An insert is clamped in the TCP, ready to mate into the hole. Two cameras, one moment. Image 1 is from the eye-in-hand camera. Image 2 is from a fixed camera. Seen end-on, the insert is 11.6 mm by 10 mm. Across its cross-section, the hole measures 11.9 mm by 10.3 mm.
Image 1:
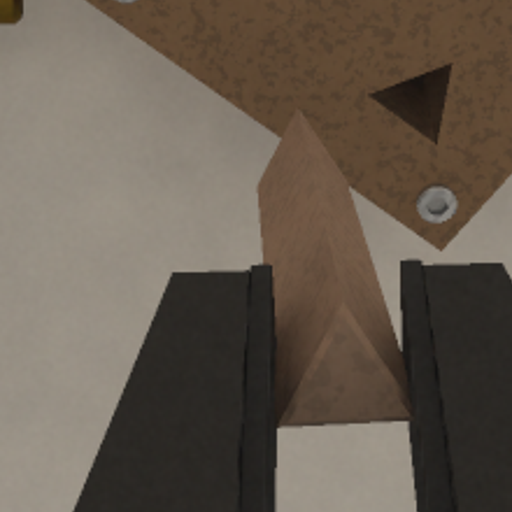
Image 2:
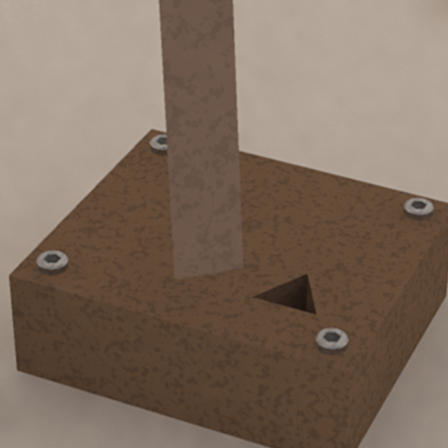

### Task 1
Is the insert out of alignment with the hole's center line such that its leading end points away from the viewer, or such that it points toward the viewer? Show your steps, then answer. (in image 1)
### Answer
If it were straight, the insert would be seen about 24° from end-on
It's seen about 12° from end-on
Its back end leans 24 - 12 = 12° toward the viewer, so its leading end points away from the viewer
So: away
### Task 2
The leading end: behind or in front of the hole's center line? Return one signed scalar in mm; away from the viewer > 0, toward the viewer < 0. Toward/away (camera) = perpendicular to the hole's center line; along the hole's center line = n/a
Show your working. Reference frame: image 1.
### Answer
Image 1: leading end at (300, 157), hole at (419, 101)
Image 2: leading end at (203, 268), hole at (292, 294)
Let g be the gap along the axis, d the offset away from image 1's camera, and s the offset to the right in image 1
s ≈ -16.5 mm
In image 1 it looks 3.1 mm out along the axis: 0.39 g + 0.92 d + 0.08 s = 3.1
In image 2 it looks 3.9 mm out along the axis: 0.8 g - 0.53 d + 0.27 s = 3.9
Solving: g = 10.6 mm, d = 0.3 mm
So: +0.3
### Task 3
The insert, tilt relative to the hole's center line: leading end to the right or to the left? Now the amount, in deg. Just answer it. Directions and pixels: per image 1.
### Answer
2° left
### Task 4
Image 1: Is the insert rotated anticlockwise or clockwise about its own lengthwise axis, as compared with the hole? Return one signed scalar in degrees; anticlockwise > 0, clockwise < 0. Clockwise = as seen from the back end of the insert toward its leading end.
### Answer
+41
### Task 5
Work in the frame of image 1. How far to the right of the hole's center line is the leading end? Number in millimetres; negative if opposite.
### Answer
-16.5
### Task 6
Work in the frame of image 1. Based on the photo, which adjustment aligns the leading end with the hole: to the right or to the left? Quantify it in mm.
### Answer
16.5 mm right
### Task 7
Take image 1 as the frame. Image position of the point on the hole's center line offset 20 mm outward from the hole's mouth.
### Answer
(435, 163)
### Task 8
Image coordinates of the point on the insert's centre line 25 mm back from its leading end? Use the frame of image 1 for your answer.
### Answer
(309, 202)
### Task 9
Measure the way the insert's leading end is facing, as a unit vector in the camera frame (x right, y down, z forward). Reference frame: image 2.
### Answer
[0.02, 0.92, 0.39]
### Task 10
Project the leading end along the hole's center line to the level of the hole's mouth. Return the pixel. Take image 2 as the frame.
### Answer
(204, 319)
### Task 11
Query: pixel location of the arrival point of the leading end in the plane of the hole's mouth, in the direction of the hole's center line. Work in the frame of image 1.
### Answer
(297, 124)
